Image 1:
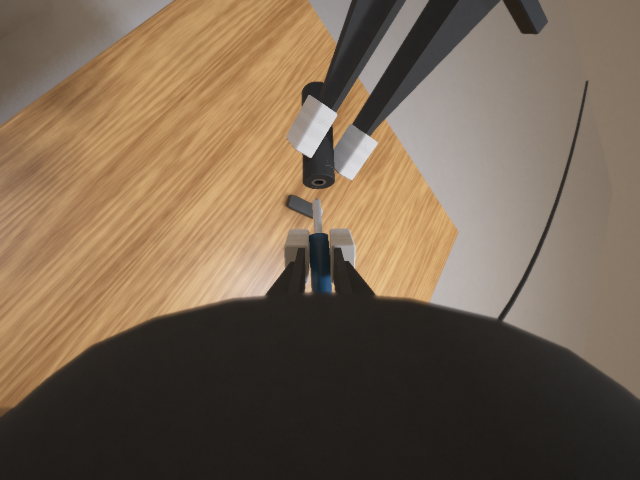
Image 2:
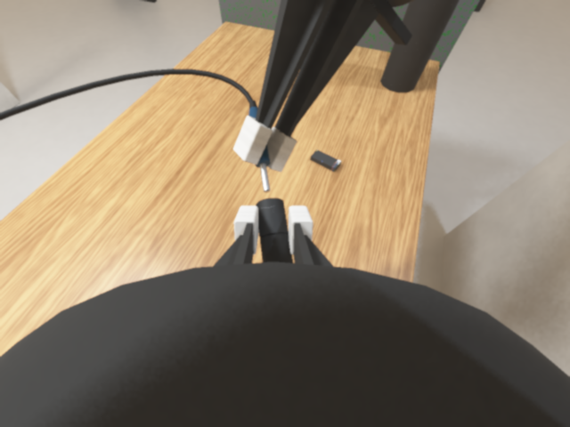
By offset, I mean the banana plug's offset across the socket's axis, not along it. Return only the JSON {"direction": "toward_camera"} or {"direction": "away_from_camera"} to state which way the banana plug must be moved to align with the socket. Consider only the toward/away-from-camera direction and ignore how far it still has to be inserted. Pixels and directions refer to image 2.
{"direction": "toward_camera"}
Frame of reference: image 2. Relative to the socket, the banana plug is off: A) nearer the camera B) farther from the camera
B
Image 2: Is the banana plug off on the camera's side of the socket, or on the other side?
the other side
